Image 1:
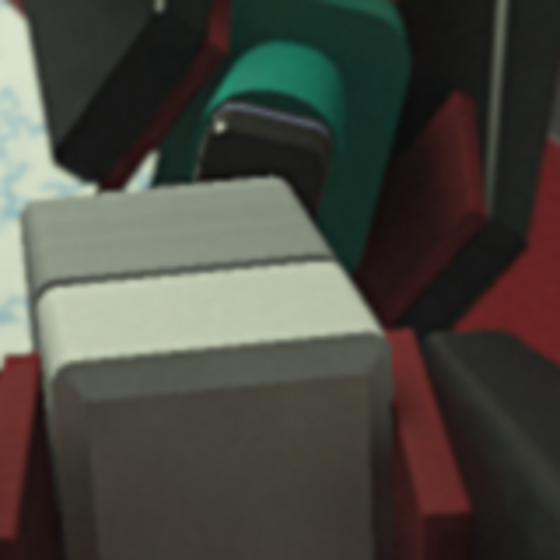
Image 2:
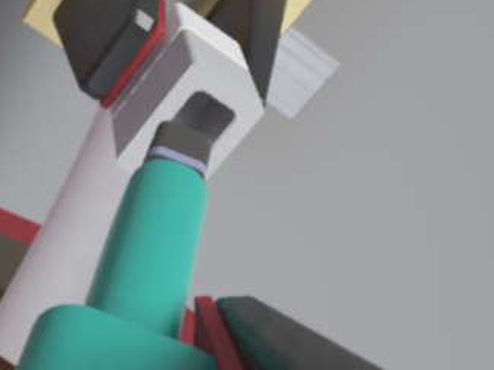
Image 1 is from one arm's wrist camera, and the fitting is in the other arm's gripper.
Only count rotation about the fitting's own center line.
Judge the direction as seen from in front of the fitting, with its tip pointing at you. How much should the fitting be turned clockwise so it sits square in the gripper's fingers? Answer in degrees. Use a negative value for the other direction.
20
